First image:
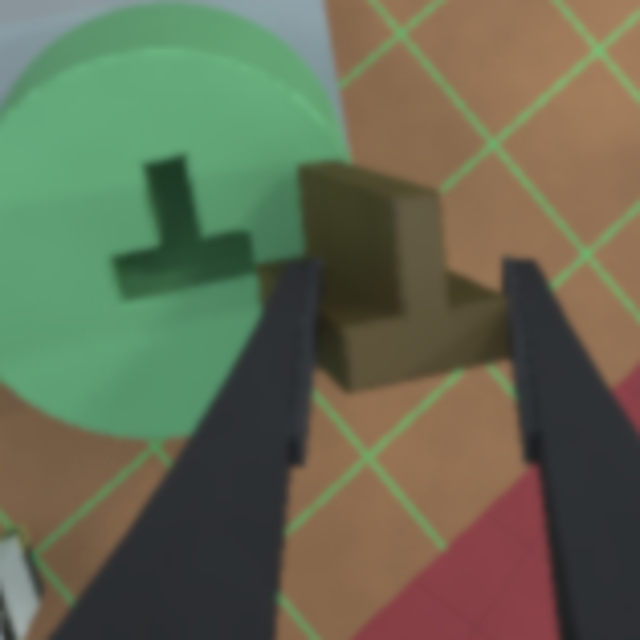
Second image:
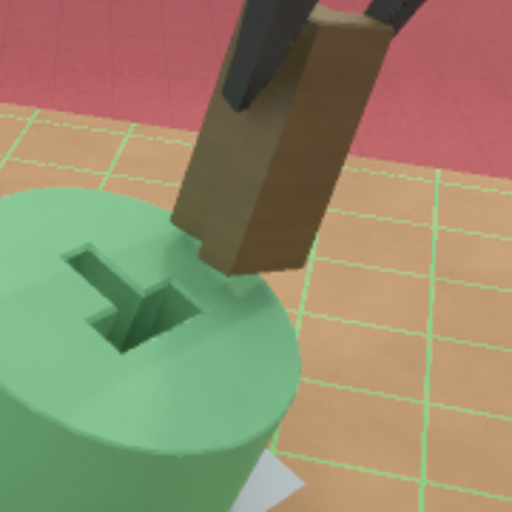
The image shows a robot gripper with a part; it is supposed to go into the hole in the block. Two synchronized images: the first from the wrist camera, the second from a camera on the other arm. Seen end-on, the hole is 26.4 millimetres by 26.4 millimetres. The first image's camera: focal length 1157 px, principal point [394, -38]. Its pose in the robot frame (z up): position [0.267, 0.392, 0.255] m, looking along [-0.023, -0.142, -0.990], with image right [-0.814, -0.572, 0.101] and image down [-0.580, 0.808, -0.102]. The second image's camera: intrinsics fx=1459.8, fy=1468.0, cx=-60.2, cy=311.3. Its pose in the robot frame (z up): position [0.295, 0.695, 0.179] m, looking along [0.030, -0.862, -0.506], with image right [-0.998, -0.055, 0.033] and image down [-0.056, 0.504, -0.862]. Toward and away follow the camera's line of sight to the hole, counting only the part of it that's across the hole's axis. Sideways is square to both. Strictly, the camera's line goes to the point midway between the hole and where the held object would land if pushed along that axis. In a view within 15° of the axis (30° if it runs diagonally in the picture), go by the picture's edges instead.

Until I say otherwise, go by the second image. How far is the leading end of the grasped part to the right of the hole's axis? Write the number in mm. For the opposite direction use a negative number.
16.0
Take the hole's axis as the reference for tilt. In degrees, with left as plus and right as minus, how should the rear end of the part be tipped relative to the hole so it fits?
-5°
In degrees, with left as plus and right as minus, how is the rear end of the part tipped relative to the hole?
+5°
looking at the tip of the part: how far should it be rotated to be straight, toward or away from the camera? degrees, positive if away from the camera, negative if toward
+18°
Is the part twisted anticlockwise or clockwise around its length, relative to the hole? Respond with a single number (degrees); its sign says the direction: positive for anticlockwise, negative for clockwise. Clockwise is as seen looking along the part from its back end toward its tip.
-7
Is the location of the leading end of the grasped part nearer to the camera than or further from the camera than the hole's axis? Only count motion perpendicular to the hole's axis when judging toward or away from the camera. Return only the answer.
further
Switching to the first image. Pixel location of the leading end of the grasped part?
[321, 230]
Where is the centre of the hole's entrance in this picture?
[177, 227]
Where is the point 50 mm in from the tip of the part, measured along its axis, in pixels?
[413, 279]
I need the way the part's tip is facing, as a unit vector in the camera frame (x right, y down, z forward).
[-0.33, 0.07, 0.94]
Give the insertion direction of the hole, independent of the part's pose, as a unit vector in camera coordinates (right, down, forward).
[-0.15, -0.19, 0.97]
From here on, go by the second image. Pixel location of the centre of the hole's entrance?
[120, 289]
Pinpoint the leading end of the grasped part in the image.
[221, 247]
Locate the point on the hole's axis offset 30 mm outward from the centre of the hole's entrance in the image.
[167, 179]
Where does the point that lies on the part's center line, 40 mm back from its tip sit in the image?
[284, 73]
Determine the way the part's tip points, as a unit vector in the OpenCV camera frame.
[-0.25, 0.88, 0.40]
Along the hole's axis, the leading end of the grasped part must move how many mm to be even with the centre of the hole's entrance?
4.9 mm
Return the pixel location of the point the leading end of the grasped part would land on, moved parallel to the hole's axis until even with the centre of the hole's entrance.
[213, 264]
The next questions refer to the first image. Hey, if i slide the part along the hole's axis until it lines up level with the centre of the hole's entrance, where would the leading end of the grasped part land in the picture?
[319, 220]
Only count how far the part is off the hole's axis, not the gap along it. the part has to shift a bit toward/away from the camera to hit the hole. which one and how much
toward, 1.6 mm
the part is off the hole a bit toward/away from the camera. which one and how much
away, 1.6 mm
